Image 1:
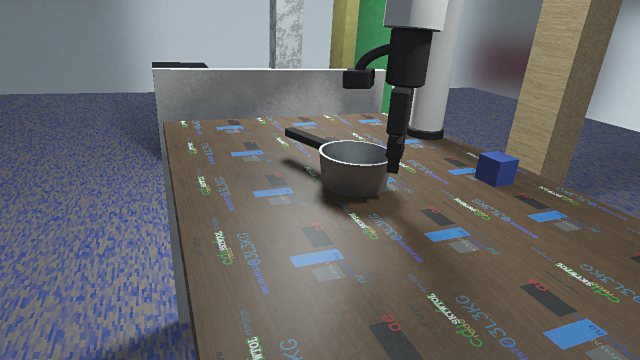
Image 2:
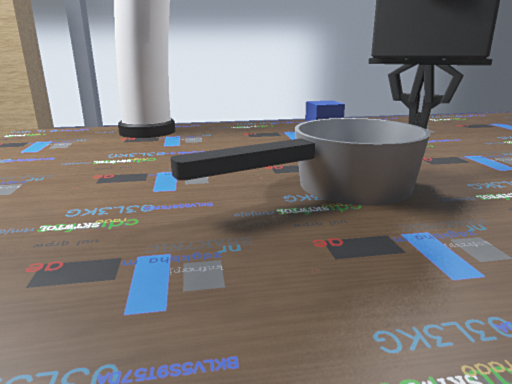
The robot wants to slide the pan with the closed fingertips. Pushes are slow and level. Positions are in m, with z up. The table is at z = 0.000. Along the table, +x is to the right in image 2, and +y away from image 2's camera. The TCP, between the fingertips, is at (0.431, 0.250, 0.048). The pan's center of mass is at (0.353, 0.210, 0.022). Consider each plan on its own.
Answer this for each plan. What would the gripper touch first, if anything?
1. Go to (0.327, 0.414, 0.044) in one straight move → Nothing
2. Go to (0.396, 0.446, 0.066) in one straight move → Nothing
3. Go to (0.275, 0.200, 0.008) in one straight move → The pan
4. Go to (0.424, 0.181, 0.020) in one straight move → The pan
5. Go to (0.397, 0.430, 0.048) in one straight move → Nothing
